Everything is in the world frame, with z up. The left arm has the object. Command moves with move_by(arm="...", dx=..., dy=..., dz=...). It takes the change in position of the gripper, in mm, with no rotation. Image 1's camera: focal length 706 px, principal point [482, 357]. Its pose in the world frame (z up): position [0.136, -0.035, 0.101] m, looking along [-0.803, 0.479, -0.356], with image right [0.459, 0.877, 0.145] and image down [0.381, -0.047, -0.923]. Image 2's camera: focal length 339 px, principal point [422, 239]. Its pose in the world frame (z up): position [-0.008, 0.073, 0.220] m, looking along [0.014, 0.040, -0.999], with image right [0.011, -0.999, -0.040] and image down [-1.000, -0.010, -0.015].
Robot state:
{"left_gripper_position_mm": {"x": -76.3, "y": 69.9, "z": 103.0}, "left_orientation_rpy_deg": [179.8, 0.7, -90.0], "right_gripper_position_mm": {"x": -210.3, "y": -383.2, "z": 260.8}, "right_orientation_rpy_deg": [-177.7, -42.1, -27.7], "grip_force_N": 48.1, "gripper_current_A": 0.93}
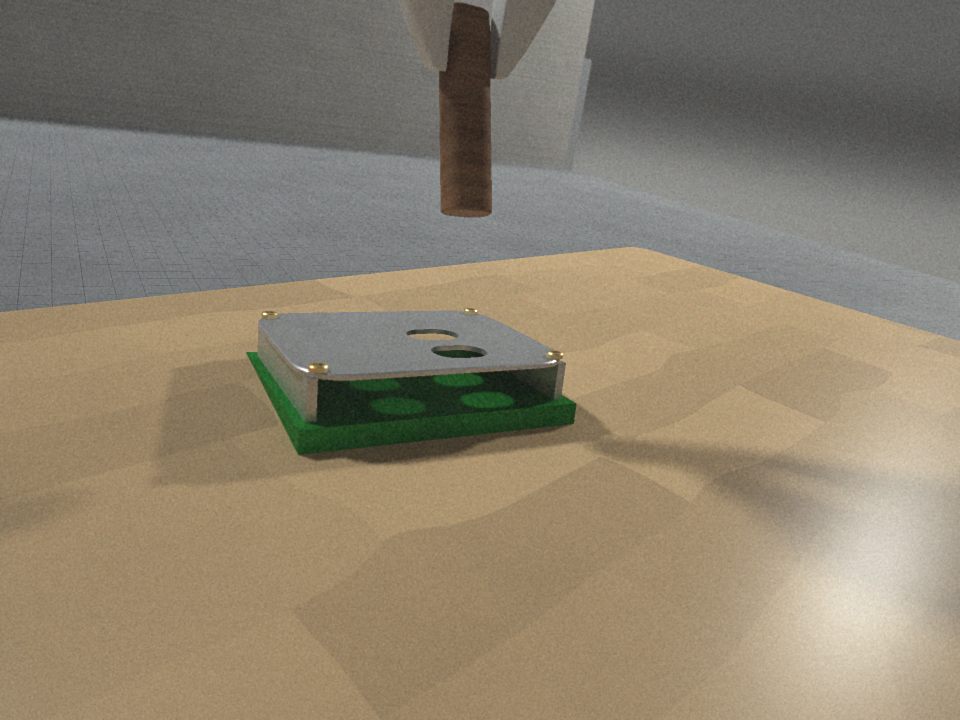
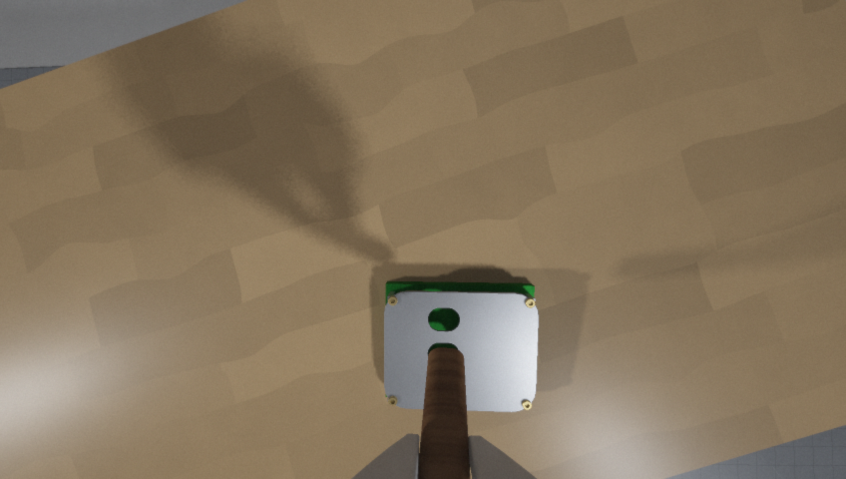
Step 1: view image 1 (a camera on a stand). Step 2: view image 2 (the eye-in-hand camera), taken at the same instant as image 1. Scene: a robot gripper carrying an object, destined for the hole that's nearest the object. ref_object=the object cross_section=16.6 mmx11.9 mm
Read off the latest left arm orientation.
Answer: [179.8, 0.7, -90.0]
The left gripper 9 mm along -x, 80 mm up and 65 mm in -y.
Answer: move_by(arm="left", dx=-9.0, dy=-65.0, dz=80.0)
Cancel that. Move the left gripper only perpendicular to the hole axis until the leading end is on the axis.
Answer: move_by(arm="left", dx=3.6, dy=0.1, dz=0.4)
